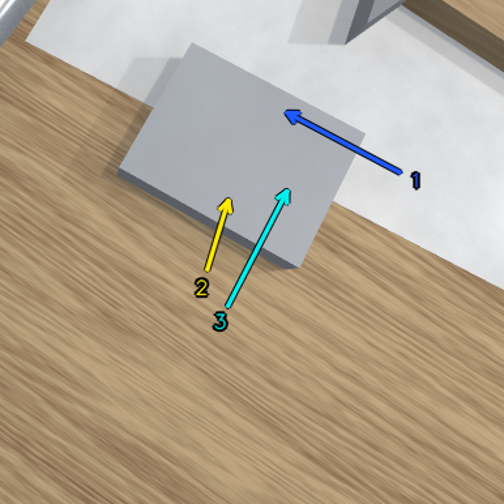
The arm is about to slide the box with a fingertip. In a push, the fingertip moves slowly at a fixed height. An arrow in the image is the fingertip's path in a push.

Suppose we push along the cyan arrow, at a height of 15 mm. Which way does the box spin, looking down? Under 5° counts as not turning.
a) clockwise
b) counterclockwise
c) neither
b
